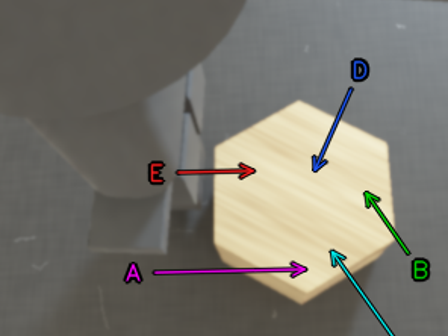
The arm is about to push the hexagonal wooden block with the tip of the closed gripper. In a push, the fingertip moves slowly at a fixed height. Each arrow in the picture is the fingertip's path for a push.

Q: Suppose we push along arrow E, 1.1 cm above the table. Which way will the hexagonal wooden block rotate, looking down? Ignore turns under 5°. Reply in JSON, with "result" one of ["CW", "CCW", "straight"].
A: {"result": "CW"}

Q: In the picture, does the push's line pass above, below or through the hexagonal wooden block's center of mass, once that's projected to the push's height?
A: Above it

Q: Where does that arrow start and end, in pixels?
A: From (177, 172) to (252, 170)
